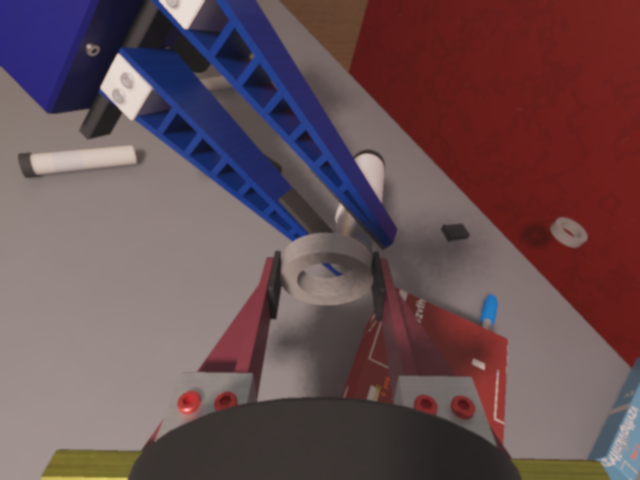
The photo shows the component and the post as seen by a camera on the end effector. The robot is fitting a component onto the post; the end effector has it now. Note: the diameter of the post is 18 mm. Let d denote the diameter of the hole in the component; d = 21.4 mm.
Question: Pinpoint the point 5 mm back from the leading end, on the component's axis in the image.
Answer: (326, 272)
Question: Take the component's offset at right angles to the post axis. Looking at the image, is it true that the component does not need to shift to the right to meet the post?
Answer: No
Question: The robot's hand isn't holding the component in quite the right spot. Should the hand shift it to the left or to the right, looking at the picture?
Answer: It should shift it to the right.
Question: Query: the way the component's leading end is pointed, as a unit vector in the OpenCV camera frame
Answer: [0.02, -0.76, 0.65]
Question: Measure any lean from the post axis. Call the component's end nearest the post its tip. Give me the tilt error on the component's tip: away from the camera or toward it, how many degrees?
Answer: Toward the camera, 17°
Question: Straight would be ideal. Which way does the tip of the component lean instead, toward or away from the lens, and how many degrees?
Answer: Toward the lens, 17°
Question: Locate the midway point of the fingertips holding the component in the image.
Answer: (326, 265)
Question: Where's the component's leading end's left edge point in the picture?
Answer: (282, 258)
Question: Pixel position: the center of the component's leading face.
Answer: (326, 261)
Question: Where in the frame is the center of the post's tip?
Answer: (350, 256)
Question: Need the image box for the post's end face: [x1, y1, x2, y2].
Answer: [328, 236, 373, 275]
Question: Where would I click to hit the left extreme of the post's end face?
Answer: (328, 251)
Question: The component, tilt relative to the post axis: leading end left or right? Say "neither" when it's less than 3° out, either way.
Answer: Left
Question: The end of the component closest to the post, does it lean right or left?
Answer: It leans left.
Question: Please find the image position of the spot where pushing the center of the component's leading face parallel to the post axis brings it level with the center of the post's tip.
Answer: (329, 252)
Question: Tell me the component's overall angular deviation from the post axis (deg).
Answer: 20°
